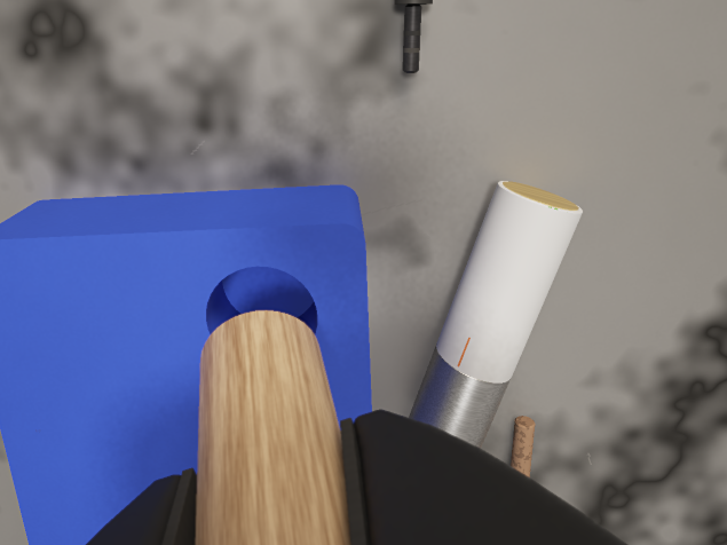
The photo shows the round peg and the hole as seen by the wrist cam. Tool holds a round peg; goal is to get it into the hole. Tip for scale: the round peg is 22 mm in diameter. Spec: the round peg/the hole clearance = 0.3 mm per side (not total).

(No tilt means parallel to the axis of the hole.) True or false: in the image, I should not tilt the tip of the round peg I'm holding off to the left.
True

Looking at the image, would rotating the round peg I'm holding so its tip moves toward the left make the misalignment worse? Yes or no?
Yes

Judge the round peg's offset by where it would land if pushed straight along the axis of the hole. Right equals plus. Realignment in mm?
-1.2 mm

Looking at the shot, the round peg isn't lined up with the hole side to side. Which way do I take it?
Left

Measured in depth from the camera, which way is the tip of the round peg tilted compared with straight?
Toward the camera

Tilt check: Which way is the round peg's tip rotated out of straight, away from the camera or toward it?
The tip is rotated 7° toward the camera.

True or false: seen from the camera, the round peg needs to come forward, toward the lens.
True

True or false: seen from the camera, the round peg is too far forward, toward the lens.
False

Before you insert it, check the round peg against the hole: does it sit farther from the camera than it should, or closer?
Farther
